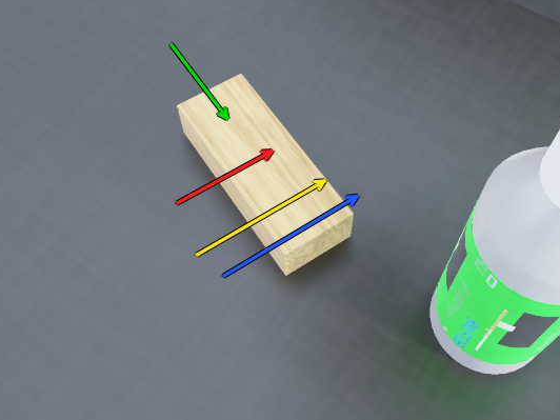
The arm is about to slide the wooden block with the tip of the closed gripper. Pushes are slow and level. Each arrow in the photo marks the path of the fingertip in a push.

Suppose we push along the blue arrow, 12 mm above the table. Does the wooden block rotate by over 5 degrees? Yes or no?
Yes
